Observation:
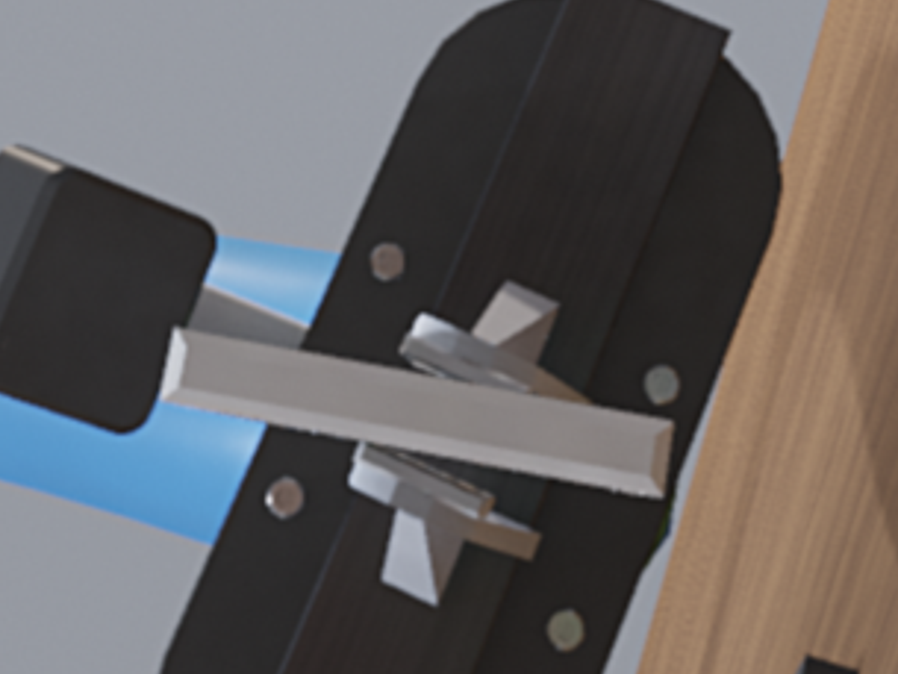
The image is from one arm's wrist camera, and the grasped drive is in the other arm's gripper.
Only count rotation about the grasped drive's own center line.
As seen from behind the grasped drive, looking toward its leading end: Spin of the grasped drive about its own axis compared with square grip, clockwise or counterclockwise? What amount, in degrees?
13 deg clockwise
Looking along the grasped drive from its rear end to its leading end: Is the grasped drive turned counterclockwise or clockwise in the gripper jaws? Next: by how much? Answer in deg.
13 deg clockwise
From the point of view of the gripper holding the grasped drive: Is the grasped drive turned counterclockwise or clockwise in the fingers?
Clockwise
